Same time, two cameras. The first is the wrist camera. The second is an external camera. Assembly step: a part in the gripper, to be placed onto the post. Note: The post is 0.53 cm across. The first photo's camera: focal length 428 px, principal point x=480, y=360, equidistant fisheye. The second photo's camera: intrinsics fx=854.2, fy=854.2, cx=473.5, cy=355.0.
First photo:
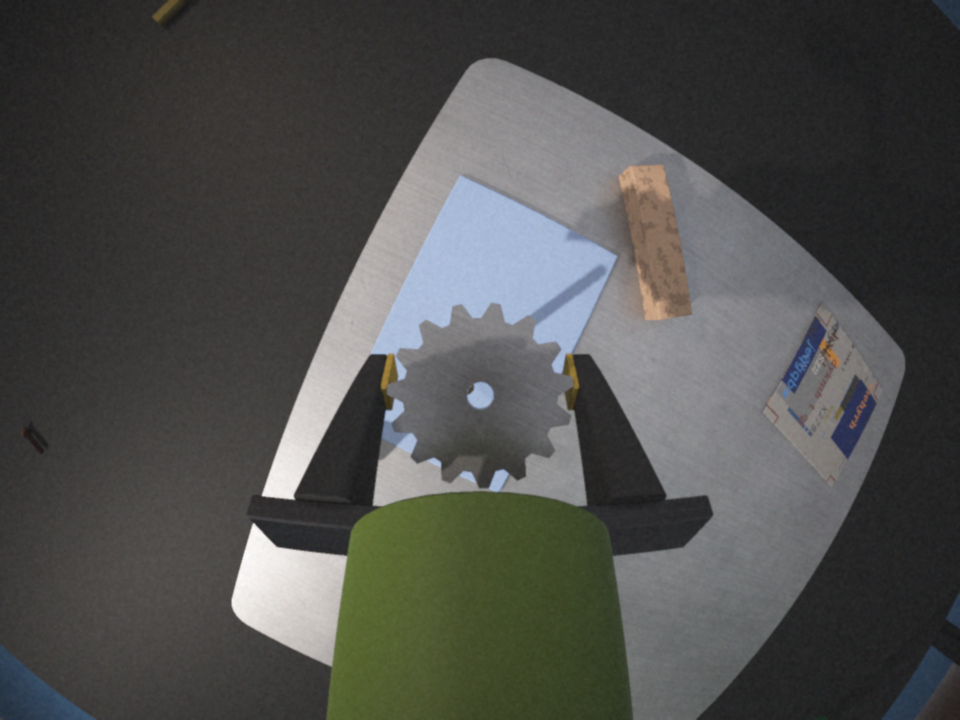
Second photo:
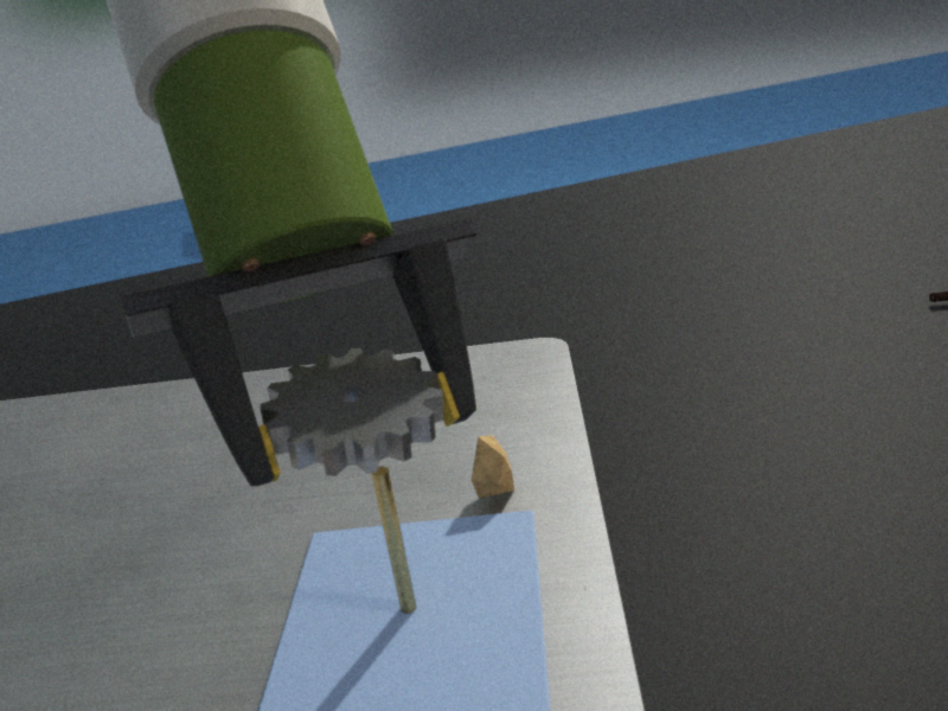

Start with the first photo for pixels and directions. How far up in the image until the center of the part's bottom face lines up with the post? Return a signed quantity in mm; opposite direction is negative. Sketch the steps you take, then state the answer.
Leading end at x=480, y=395, post at x=466, y=386
Gap along the axis ≈ 19.4 mm
Pushed straight on, it lands at x=478, y=384
Its miss has a component of 2.0 px up in the image
Scale that way ≈ 2.98 px/mm
Offset = 2.0 / 2.98 = 0.7 mm
So: -0.7

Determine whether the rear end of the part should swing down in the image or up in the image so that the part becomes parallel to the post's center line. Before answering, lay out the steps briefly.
Leading end at x=480, y=395
10 mm back along its center line: x=480, y=395
If it were straight, that would be at x=481, y=401
The difference has a component of 5.6 px up in the image
At about 3.73 px/mm, that's 5.6 / 3.73 = 1.5 mm
Its rear end leans asin(1.5 / 10) = 9° that way, so its leading end points down in the image
So: Down
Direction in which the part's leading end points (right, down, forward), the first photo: [0.00, 0.06, 1.00]
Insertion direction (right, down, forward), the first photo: [-0.03, -0.09, 1.00]
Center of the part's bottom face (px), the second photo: x=355, y=419
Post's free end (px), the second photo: x=379, y=471
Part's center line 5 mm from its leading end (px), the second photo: x=353, y=404
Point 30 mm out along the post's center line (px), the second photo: x=360, y=381
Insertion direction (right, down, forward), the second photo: [0.13, 0.90, 0.41]
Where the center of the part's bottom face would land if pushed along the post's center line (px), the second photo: x=367, y=476
